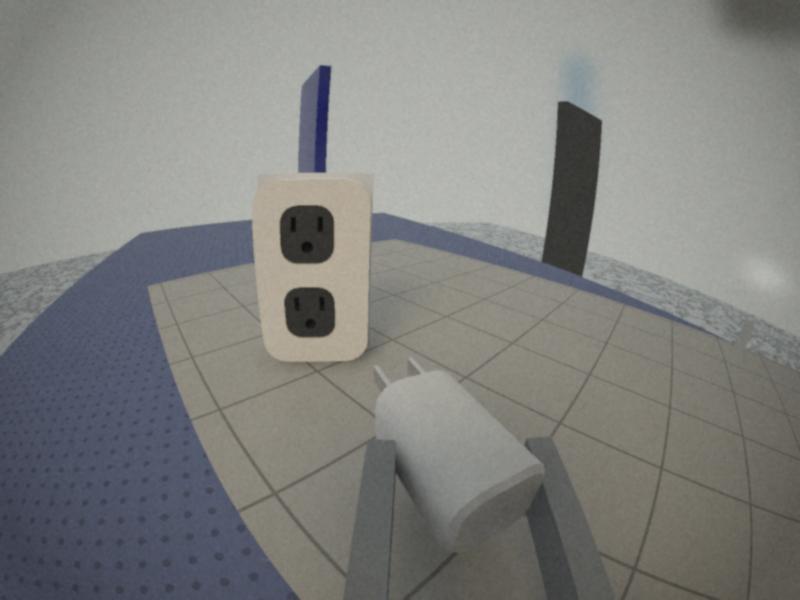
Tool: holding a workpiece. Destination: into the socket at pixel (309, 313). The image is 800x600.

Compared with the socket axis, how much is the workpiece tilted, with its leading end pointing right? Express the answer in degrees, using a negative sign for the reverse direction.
-15
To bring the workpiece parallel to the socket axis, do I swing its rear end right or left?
left
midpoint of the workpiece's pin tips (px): (392, 380)
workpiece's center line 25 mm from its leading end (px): (425, 424)
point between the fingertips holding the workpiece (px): (459, 456)
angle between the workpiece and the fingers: 26°
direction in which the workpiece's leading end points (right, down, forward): [-0.42, -0.35, 0.84]
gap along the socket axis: 58 mm
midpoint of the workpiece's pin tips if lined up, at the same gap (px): (296, 381)
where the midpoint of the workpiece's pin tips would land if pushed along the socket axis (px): (376, 313)
